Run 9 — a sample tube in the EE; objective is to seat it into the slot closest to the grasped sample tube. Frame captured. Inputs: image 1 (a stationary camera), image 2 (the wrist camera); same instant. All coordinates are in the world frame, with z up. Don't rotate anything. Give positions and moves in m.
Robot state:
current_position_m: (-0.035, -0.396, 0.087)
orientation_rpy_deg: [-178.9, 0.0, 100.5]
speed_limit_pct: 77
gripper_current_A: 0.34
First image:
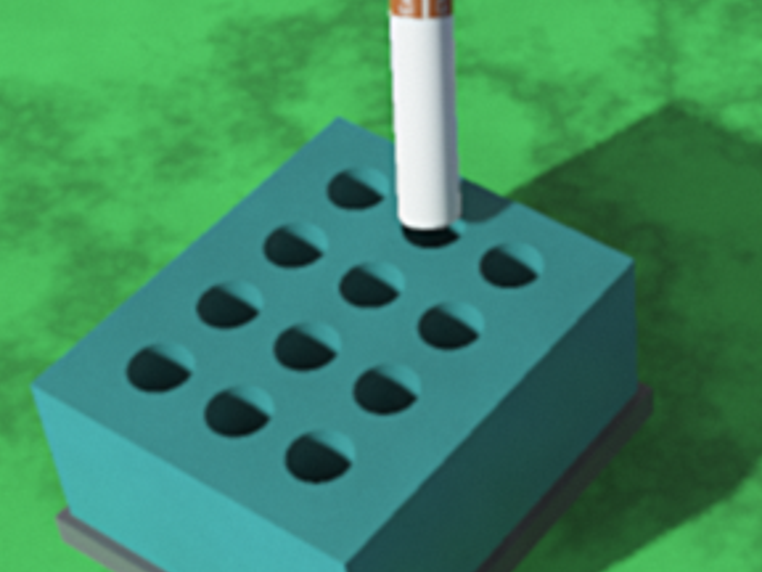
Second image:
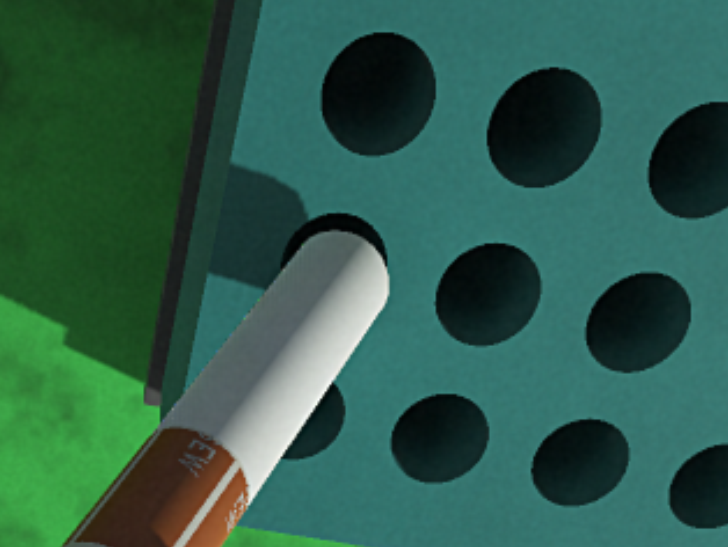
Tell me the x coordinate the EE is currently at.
-0.035
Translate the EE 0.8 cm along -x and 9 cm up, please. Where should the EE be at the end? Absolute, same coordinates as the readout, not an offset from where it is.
(-0.043, -0.396, 0.177)
